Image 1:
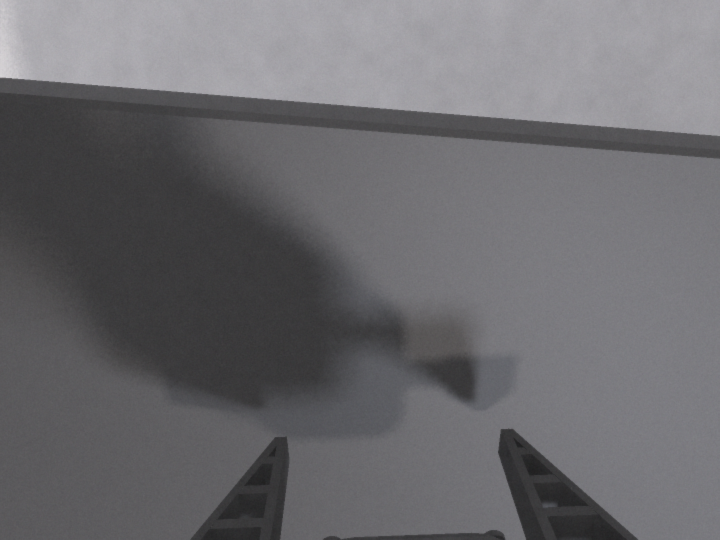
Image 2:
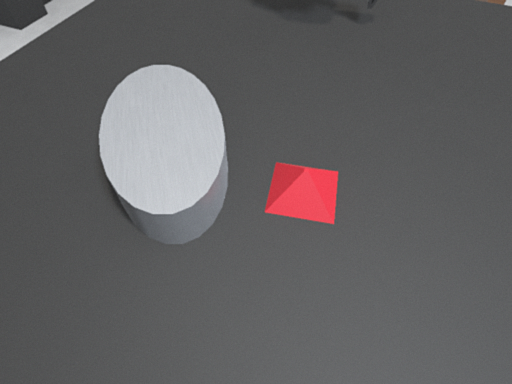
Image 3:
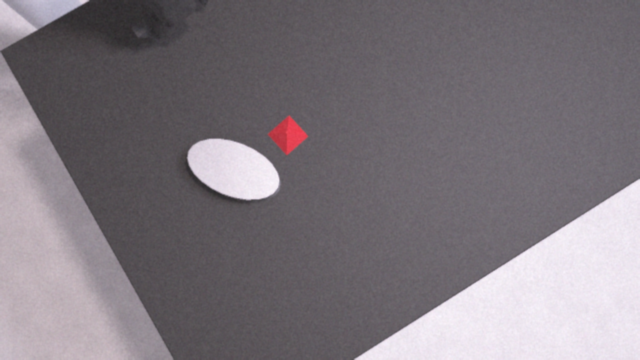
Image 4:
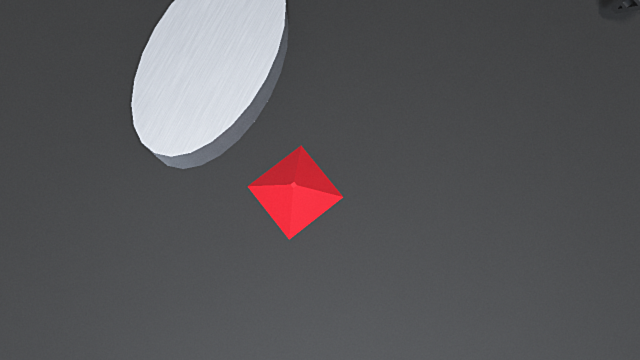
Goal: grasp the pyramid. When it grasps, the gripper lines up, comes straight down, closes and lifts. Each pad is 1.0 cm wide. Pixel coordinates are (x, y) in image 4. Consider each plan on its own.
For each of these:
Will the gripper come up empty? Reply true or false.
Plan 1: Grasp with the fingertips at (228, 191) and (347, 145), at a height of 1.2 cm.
true
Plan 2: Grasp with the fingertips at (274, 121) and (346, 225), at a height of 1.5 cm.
true
